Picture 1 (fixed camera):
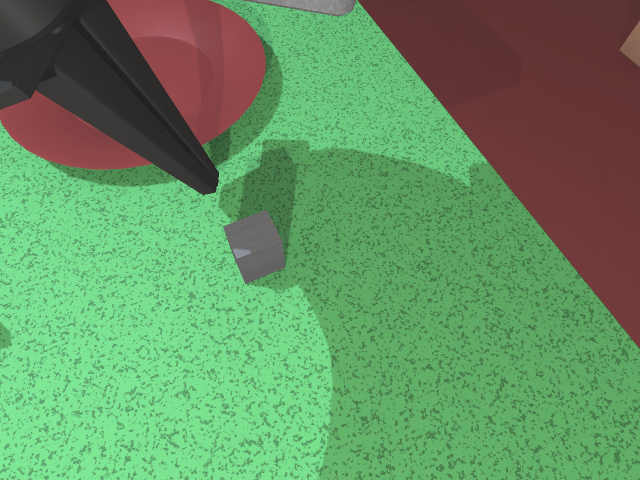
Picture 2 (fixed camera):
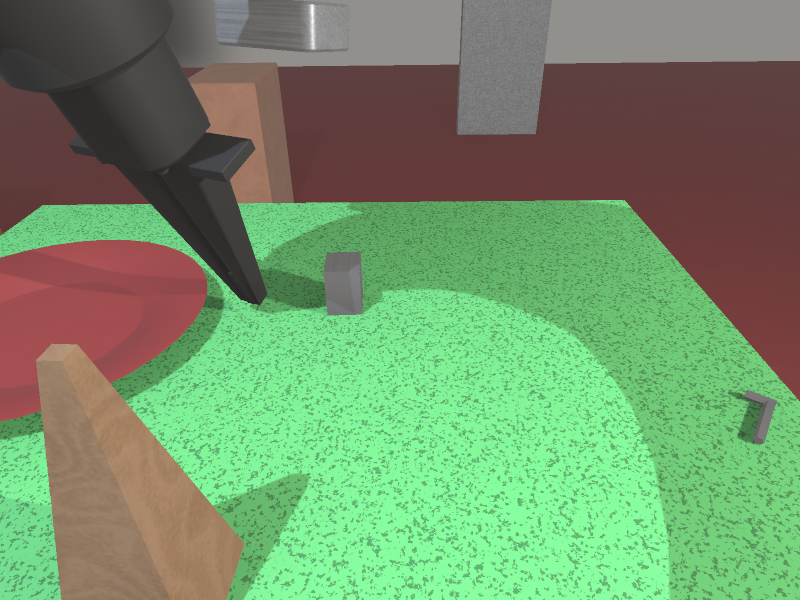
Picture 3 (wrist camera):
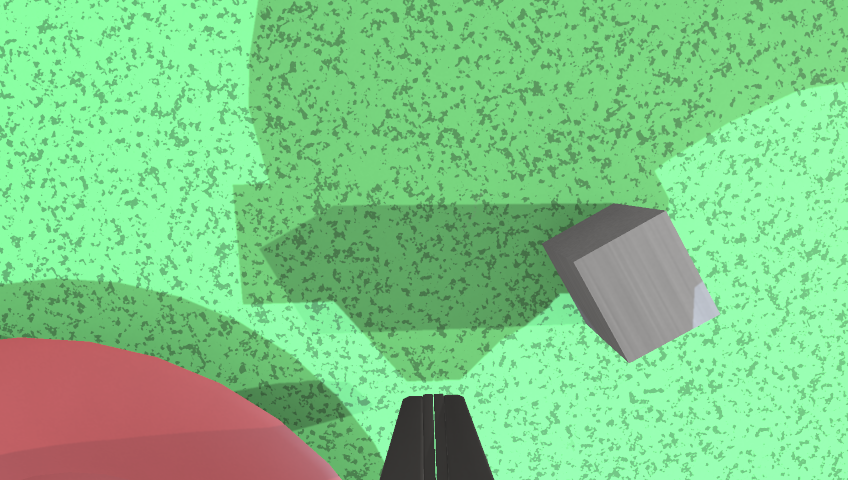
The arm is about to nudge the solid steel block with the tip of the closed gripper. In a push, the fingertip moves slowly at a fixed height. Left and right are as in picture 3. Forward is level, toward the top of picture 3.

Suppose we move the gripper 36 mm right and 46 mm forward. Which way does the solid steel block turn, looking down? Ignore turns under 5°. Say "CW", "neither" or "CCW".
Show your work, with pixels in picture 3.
The push goes from (433, 406) to (589, 217).
In picture 3, it goes mostly up.
The center of mass is at (620, 274). Projected to the push's height, it's at (614, 271).
The push's line passes left of the center of mass.
Pushing up, left of the center of mass, turns it clockwise.
Answer: CW

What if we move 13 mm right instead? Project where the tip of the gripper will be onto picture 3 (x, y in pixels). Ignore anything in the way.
(487, 406)

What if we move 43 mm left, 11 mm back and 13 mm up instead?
(243, 478)

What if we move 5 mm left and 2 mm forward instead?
(414, 398)

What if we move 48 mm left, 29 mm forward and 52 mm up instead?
(108, 363)

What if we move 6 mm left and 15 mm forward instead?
(410, 348)
